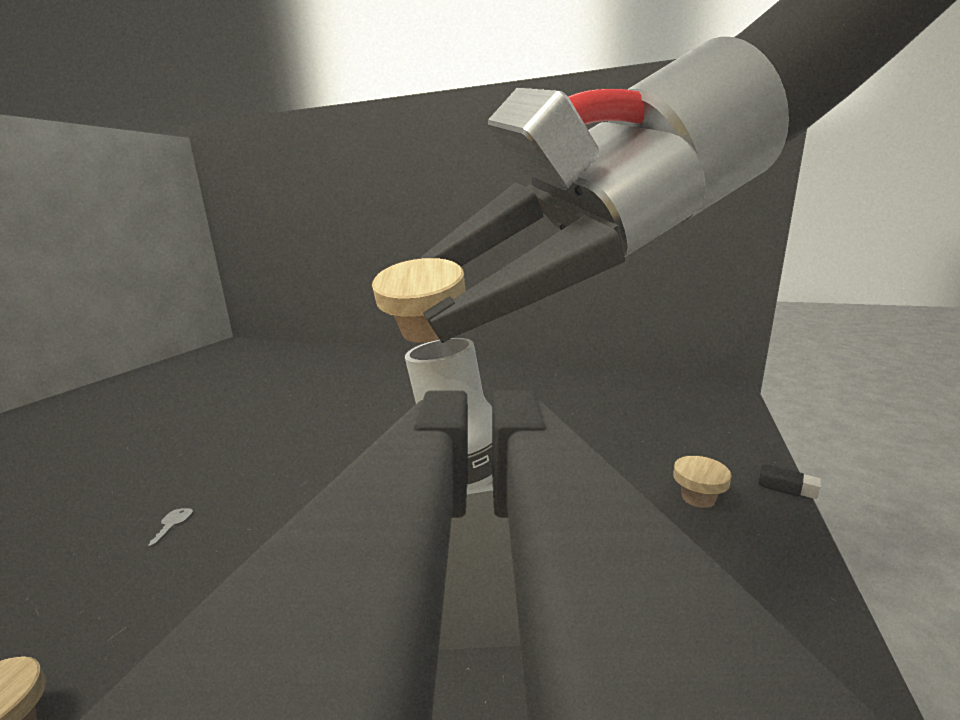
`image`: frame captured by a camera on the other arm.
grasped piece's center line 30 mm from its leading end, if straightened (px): [415, 274]
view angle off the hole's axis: 73°
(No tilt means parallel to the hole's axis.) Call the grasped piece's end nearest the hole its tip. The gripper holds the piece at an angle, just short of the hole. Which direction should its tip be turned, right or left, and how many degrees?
Right, 2 degrees
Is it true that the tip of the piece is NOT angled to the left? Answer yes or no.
no
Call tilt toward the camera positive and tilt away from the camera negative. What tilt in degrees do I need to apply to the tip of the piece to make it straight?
+16°
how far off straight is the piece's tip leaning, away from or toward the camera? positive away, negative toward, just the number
+16°
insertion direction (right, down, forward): [0.17, 0.93, 0.32]
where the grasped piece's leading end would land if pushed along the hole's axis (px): [432, 350]
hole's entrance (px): [439, 348]
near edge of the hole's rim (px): [441, 357]
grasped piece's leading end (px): [427, 328]
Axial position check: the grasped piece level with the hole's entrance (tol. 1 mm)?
no
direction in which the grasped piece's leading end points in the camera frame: [0.09, 0.82, 0.56]
